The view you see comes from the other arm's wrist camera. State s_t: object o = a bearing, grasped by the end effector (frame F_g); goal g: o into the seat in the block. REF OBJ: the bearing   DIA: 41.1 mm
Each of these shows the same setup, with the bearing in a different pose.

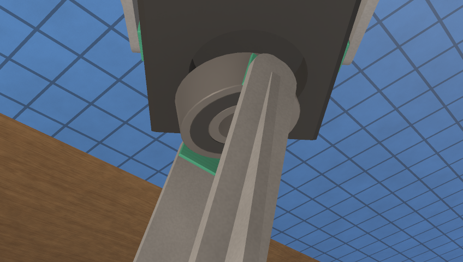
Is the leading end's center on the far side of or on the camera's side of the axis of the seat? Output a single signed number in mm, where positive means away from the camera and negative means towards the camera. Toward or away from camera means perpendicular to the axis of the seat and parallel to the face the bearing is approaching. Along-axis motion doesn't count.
4

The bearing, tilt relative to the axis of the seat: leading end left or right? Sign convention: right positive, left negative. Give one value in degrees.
-13
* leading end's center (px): x=233, y=95
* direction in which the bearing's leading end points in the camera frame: [-0.20, -0.80, 0.57]

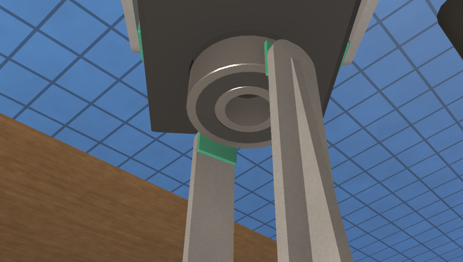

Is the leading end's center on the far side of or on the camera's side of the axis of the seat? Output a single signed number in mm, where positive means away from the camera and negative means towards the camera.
0

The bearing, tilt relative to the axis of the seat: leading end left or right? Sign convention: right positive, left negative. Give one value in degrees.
0
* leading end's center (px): x=248, y=82
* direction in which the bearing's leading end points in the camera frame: [0.02, -0.76, 0.65]

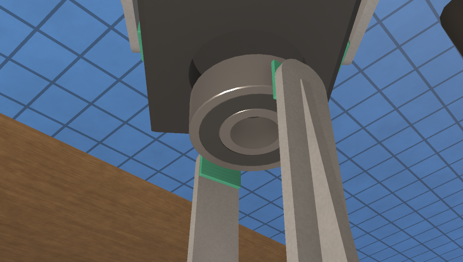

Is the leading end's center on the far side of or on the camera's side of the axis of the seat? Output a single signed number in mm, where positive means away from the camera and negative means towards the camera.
-2

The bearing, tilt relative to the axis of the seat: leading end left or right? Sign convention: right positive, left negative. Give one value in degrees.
-3
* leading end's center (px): x=252, y=102
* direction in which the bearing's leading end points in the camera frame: [-0.03, -0.76, 0.65]

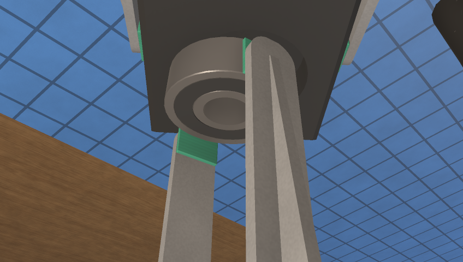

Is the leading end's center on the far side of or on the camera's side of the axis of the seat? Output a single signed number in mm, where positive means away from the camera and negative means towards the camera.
-3

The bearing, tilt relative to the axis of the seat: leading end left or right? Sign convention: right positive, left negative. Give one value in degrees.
3
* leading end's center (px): x=229, y=79
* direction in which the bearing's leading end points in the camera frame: [0.06, -0.84, 0.54]

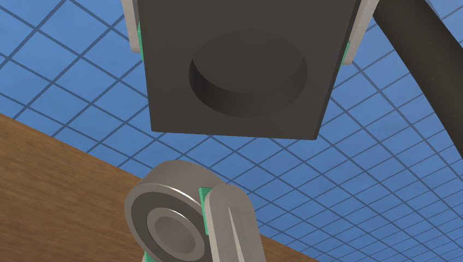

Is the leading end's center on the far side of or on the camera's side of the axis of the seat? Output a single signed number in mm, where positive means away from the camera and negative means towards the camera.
28

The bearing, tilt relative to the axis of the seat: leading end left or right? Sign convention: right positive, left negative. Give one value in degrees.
27
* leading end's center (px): x=196, y=209
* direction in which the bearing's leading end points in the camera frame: [0.46, -0.50, 0.74]

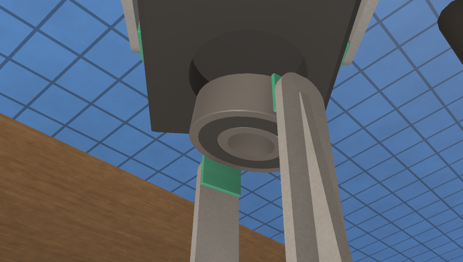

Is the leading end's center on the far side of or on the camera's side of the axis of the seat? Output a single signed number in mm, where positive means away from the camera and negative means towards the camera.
3

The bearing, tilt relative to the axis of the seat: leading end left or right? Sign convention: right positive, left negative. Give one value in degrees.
8
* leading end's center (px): x=255, y=110
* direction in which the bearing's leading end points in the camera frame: [0.15, -0.86, 0.49]

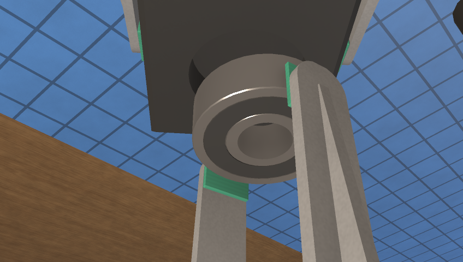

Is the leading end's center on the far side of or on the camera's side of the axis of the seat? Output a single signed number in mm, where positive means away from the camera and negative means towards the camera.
-11

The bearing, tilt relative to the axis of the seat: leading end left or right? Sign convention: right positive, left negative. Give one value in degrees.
-2
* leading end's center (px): x=262, y=108
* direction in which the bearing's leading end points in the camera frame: [-0.02, -0.74, 0.68]

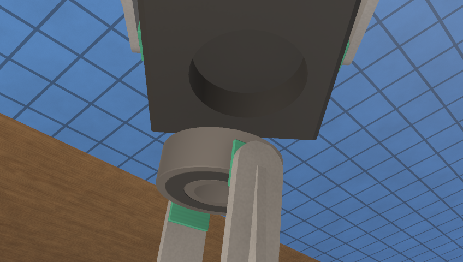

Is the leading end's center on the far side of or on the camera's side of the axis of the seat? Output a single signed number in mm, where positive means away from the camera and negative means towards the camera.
14

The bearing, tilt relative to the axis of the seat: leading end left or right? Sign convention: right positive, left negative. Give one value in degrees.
5
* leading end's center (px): x=222, y=157
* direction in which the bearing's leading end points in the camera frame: [0.11, -0.86, 0.49]
